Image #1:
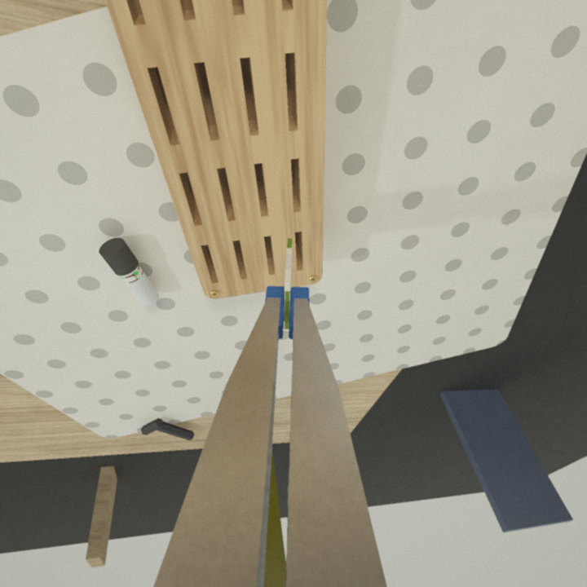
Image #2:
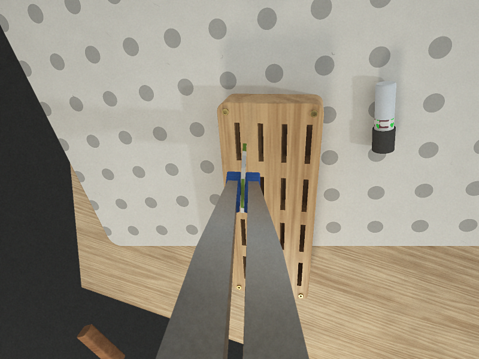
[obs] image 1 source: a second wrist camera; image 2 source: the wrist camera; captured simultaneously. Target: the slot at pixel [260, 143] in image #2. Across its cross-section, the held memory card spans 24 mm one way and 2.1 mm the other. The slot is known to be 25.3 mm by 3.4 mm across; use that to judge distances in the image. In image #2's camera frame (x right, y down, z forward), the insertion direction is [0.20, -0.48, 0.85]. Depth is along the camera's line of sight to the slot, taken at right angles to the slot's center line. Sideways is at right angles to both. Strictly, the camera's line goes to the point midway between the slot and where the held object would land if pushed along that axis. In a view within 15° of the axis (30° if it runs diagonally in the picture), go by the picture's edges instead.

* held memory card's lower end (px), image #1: (289, 261)
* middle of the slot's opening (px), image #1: (269, 256)
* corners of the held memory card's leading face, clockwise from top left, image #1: (287, 237), (292, 238), (291, 282), (286, 282)
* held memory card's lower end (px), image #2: (244, 160)
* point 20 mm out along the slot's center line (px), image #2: (254, 156)
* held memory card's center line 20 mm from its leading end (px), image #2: (243, 181)
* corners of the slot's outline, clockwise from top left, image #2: (257, 123), (263, 123), (263, 161), (258, 161)
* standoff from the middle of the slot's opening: 12.0 mm
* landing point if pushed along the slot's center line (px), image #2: (248, 152)
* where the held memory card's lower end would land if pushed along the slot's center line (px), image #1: (285, 243)

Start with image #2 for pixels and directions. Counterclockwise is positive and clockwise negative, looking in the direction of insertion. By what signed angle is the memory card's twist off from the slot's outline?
-5°

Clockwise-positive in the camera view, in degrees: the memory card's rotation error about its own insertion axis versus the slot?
5°

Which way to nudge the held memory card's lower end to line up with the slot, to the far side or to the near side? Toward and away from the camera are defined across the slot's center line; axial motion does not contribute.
near side

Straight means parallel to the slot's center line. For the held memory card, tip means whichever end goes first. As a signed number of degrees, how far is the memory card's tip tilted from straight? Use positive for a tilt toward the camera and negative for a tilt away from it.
+5°

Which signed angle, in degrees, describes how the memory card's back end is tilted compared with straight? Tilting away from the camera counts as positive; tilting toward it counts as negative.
+5°

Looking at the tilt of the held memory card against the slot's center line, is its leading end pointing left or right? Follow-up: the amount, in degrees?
13° left

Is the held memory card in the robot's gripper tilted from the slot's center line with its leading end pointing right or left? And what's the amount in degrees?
13° left
